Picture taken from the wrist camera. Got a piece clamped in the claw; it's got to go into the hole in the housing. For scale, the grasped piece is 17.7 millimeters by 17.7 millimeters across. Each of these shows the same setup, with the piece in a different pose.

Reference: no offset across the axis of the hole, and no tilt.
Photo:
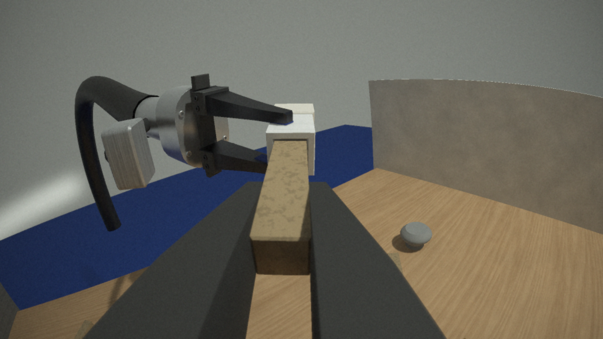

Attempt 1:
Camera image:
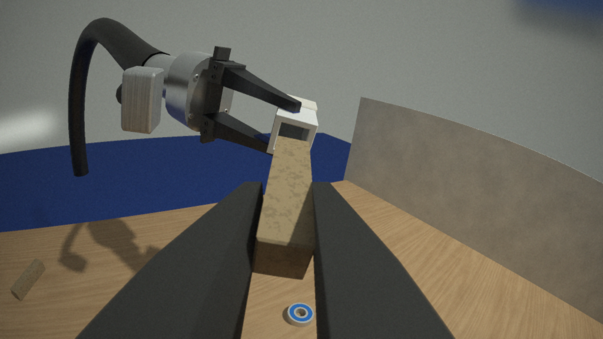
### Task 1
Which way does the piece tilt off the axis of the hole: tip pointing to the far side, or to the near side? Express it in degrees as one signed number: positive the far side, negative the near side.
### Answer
-2

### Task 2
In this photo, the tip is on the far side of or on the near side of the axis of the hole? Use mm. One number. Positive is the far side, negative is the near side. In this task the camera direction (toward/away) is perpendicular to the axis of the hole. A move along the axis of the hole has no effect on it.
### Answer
0.2

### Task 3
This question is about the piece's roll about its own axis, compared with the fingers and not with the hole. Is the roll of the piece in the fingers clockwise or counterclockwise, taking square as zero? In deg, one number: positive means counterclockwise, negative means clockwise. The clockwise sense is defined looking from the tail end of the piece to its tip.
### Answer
-13

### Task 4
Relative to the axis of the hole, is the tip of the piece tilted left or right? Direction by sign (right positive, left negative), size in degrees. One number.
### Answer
0
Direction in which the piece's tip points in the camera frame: [0.00, -0.50, 0.87]

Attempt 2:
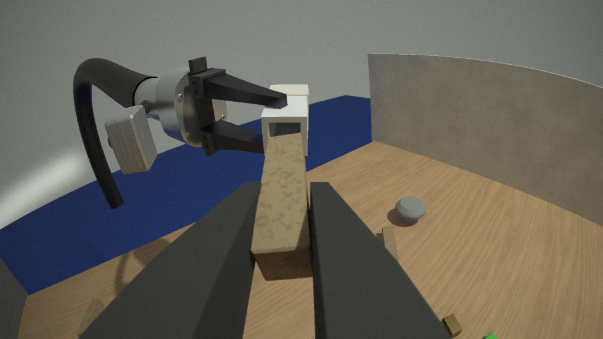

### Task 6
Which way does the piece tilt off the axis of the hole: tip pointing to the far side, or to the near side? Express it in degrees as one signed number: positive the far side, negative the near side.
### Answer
1

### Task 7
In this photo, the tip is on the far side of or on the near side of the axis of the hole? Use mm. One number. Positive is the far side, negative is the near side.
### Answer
0.5

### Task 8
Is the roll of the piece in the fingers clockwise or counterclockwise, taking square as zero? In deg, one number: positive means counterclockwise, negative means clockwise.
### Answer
8

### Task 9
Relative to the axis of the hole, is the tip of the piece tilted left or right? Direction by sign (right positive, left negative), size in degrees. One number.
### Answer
-2
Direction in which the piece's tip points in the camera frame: [-0.04, -0.55, 0.84]

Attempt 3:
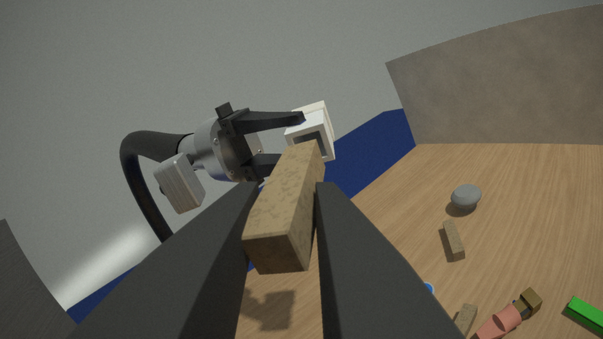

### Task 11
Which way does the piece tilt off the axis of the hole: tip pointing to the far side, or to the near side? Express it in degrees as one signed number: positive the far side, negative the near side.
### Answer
0

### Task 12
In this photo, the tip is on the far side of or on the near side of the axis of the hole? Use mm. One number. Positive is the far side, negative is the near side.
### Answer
-4.2

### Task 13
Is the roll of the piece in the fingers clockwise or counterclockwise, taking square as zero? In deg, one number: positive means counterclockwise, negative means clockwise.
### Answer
19

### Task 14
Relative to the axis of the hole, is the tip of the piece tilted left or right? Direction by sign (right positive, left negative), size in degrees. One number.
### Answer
5
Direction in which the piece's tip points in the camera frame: [0.15, -0.44, 0.89]
